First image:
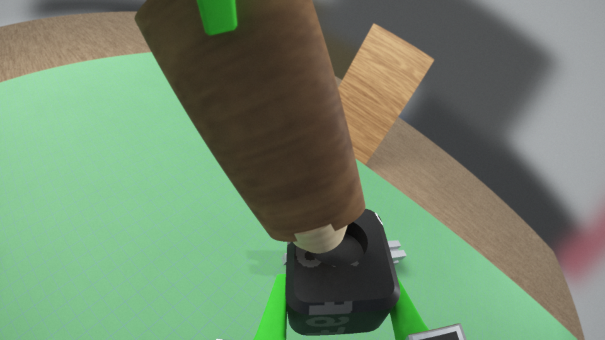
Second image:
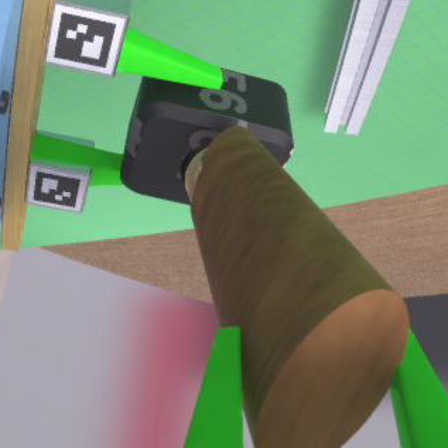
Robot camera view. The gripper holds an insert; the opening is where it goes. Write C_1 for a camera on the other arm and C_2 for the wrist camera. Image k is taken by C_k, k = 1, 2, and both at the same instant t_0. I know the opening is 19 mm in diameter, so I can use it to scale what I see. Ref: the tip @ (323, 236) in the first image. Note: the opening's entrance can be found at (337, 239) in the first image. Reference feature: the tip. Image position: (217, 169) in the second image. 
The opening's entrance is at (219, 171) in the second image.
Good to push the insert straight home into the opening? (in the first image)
No. Swing the insert's back end 22° to the right and 3° nearer to the camera, pivoting on its tip. Move the insert 4.1 mm to the right and 2.6 mm further from the camera. Then push it straight in.

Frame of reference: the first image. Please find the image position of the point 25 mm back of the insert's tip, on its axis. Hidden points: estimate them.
(290, 164)

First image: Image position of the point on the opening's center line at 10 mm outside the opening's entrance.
(340, 217)

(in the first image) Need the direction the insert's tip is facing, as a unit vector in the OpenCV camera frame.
[0.36, 0.81, 0.46]

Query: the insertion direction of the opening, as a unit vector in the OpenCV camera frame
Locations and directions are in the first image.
[0.00, 0.81, 0.59]

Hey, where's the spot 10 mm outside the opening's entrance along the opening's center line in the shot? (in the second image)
(218, 202)

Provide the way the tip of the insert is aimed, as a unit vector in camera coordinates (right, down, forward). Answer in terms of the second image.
[-0.23, -0.31, 0.92]

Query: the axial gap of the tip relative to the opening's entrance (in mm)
4.0 mm

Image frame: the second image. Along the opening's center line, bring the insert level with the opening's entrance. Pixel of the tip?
(217, 157)

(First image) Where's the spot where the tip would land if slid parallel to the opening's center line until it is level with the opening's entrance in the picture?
(322, 245)
